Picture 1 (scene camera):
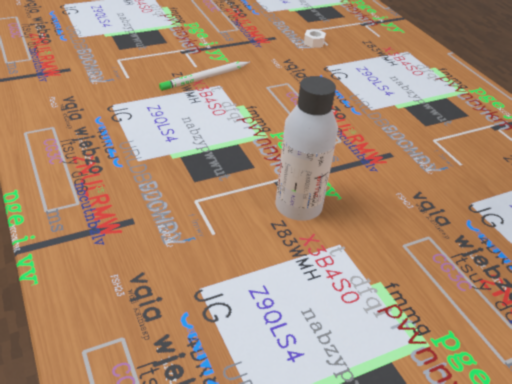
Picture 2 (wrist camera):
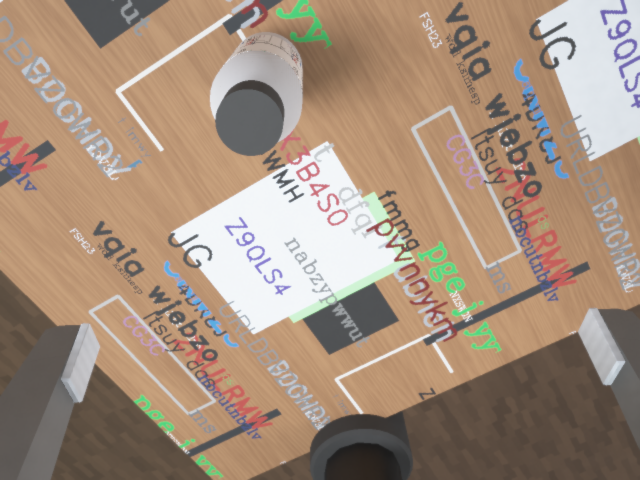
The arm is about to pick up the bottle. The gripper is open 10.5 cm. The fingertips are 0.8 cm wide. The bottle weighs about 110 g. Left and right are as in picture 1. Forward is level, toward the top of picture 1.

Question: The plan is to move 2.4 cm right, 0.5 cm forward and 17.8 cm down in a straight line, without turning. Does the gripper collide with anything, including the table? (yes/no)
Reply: yes
